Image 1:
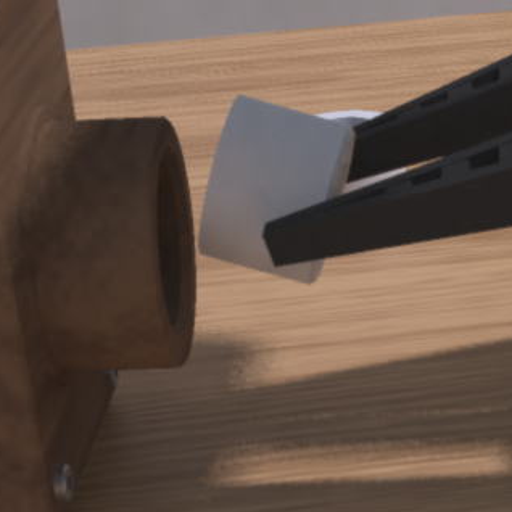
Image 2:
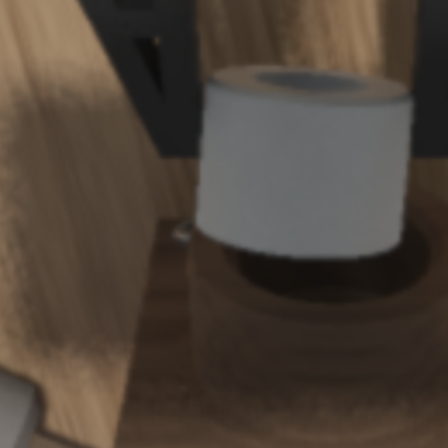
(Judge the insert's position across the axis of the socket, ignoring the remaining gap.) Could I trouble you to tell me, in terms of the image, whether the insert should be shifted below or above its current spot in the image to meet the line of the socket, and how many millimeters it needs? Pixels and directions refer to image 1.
Below, 9 mm

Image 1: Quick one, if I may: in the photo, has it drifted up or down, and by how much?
Up, 9 mm

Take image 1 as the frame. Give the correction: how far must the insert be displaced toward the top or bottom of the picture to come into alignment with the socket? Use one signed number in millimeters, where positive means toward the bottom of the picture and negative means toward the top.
+9 mm

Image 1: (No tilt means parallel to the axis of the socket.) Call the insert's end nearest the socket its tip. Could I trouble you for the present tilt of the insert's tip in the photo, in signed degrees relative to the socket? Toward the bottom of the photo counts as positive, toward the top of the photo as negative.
-18°

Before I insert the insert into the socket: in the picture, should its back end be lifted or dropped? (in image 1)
Lifted

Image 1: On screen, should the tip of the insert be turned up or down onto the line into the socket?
down
